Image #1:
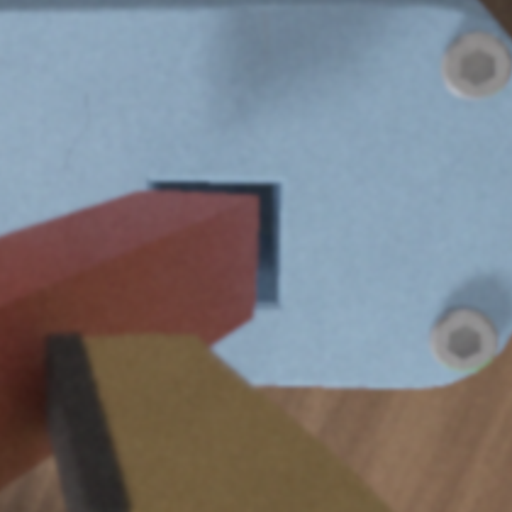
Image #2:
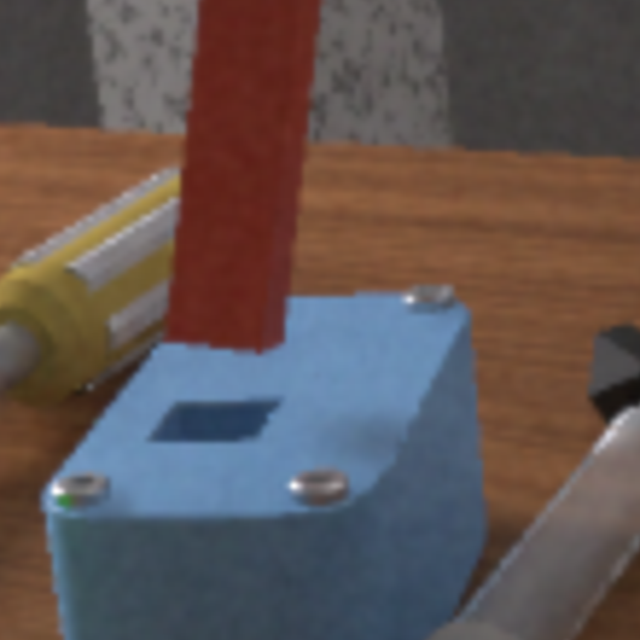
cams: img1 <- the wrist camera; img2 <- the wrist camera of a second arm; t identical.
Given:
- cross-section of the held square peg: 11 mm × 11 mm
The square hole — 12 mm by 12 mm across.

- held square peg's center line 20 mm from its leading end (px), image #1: [131, 284]
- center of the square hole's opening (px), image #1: [215, 243]
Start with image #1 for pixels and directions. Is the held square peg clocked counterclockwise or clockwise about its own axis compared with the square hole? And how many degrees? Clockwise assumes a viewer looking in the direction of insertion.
0°
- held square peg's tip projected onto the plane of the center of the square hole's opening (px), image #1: [197, 227]
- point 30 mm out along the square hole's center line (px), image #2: [185, 161]
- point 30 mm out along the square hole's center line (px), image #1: [214, 350]
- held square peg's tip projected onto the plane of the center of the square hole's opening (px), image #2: [232, 414]
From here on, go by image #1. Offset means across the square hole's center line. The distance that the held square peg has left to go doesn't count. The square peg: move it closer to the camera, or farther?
Farther
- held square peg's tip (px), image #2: [224, 343]
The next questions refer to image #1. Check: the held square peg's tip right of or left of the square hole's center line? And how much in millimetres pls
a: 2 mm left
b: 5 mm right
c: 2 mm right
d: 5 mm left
a
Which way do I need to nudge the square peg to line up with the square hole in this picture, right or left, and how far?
Right, 2 mm
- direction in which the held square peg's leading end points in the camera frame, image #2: [-0.09, 0.97, 0.22]
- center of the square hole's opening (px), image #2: [215, 420]
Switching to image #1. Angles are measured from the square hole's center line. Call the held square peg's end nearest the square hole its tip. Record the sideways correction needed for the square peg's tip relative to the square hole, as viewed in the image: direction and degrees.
Left, 14°
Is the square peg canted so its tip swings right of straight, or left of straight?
Right
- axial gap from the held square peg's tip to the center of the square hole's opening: 9 mm
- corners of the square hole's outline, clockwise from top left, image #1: [151, 182], [281, 182], [279, 304], [151, 302]
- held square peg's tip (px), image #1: [196, 253]
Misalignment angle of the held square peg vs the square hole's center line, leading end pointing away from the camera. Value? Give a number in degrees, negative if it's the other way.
9
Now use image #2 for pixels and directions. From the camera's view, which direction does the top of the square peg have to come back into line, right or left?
Left
